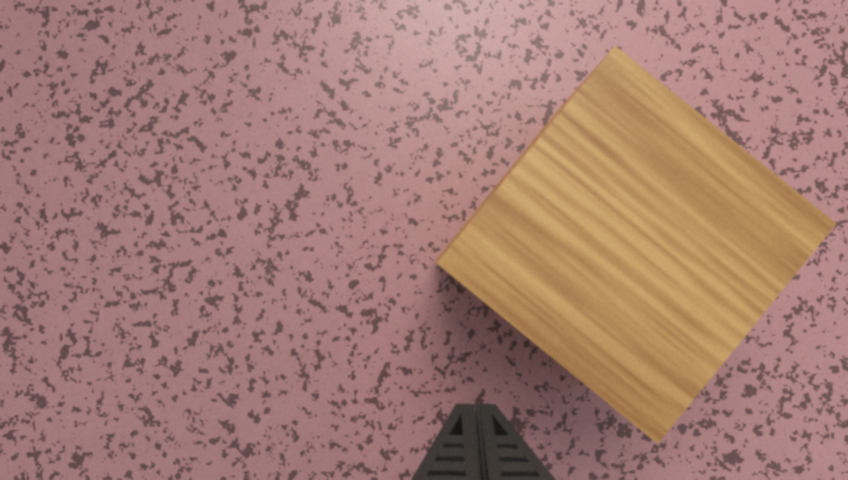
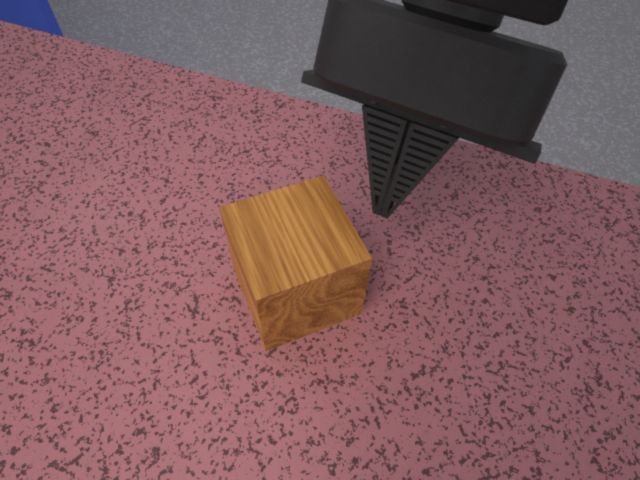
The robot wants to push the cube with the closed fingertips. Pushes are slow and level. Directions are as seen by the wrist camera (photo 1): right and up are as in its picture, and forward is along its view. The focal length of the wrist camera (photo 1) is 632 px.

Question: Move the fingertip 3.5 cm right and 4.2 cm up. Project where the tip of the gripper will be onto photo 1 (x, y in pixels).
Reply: [631, 236]

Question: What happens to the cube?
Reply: It slides along with almost no turn.
